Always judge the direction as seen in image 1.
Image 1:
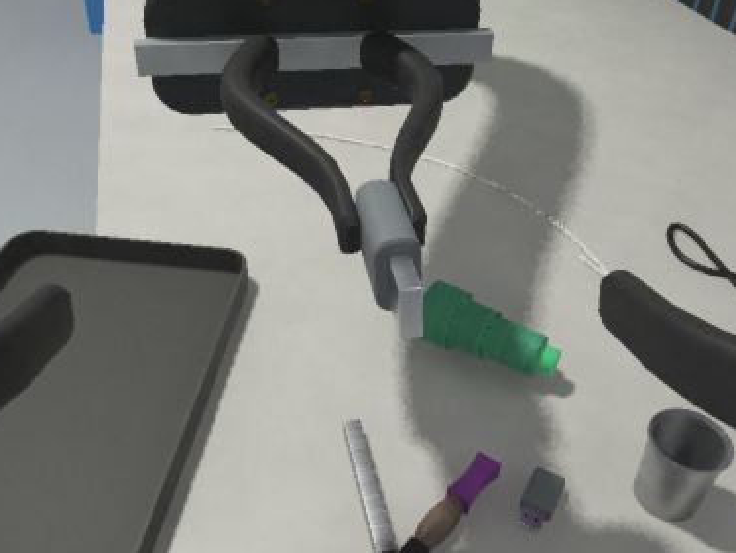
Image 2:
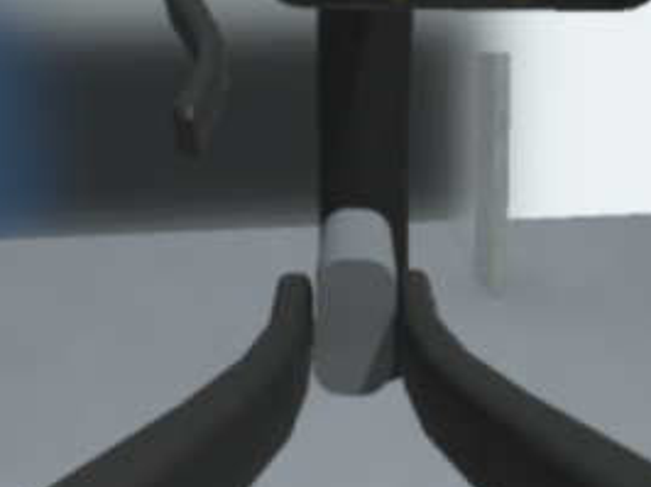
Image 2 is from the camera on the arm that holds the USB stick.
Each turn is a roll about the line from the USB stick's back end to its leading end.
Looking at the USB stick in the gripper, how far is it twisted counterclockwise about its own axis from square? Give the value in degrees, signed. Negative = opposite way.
4
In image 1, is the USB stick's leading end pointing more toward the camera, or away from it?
toward
